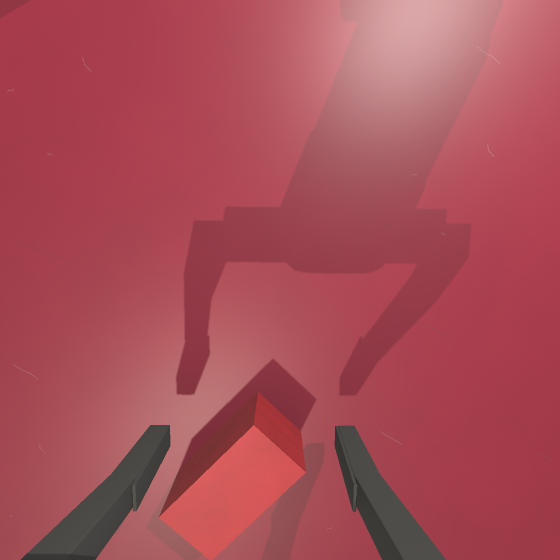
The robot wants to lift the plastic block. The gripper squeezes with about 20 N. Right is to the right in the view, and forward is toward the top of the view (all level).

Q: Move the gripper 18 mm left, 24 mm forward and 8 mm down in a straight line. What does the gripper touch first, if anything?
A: Nothing
